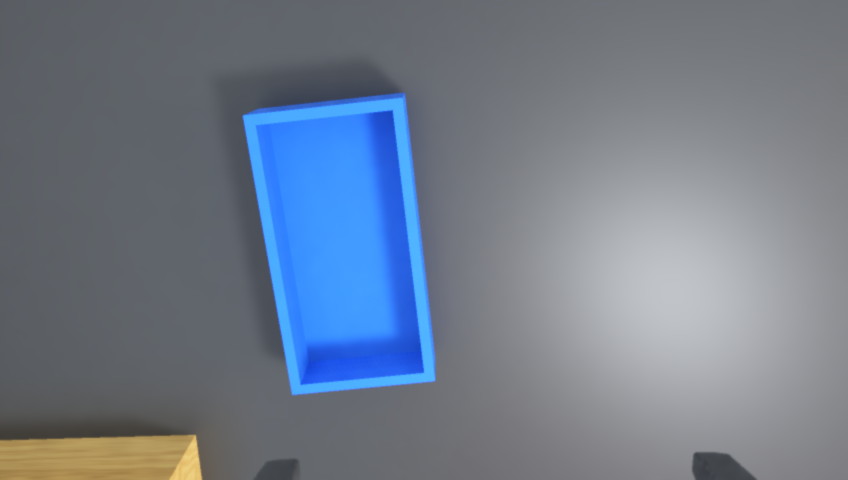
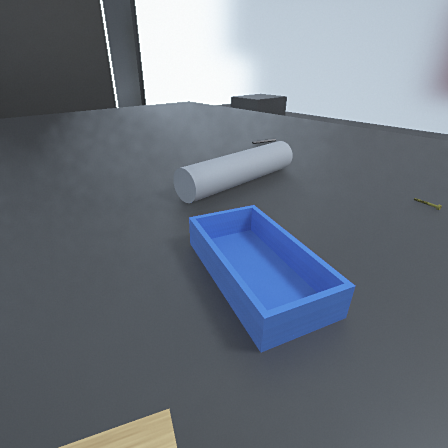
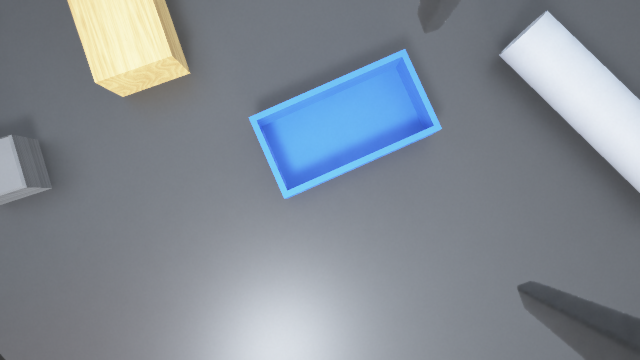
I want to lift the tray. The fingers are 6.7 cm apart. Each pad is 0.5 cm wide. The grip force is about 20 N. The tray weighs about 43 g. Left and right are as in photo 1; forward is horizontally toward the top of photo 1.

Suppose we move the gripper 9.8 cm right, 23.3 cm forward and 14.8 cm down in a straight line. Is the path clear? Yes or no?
Yes
